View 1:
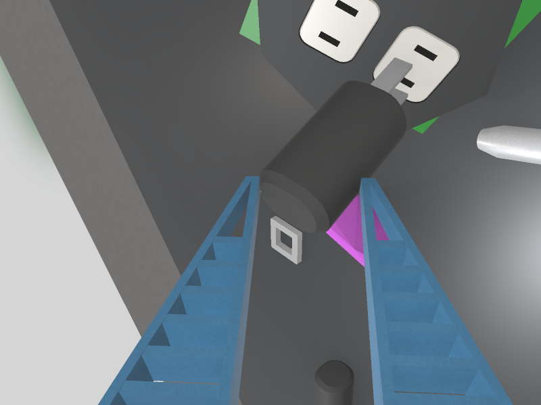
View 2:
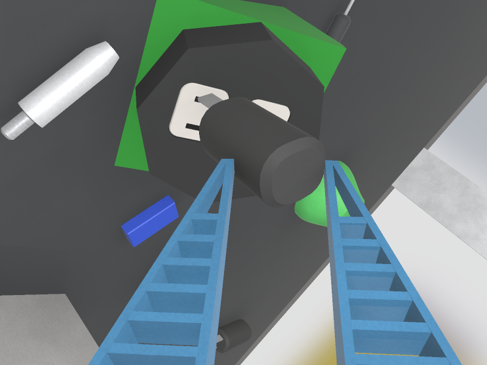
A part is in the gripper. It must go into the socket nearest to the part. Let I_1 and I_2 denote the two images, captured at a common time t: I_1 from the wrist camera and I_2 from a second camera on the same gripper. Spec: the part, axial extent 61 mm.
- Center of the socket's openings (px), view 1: (414, 67)
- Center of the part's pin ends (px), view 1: (402, 77)
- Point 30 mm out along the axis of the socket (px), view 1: (396, 128)
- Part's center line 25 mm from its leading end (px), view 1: (359, 126)
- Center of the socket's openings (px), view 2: (198, 114)
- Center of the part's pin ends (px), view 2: (206, 111)
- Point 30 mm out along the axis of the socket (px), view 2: (209, 157)
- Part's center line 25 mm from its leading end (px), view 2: (238, 134)
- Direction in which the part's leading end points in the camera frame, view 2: [-0.52, -0.43, 0.74]
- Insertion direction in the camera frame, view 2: [-0.21, -0.62, 0.76]
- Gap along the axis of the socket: 2.9 mm
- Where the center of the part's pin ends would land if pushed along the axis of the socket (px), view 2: (205, 108)
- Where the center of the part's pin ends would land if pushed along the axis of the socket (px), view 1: (403, 71)
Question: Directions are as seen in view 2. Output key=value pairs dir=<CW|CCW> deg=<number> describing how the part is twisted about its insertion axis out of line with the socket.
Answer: dir=CCW deg=24
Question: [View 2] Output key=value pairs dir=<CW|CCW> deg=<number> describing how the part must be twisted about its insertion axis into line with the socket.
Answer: dir=CW deg=24
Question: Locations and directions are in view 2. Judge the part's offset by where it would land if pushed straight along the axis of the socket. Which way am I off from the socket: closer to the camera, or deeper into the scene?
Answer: Closer to the camera.
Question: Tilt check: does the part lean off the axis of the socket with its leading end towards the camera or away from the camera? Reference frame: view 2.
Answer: Away
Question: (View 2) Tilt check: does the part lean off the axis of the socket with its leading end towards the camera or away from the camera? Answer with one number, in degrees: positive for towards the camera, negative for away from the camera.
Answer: -5
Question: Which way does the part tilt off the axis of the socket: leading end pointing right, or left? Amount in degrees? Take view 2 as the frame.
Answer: 20° left
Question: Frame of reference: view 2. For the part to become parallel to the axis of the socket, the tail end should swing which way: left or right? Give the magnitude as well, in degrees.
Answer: 20° left
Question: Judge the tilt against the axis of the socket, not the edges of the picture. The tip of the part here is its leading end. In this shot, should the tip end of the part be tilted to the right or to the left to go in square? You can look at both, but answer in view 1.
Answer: It should be tilted to the left.
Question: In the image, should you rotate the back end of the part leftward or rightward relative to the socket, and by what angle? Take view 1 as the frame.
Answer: Rightward, 19°
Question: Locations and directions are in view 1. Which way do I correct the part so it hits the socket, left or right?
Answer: right
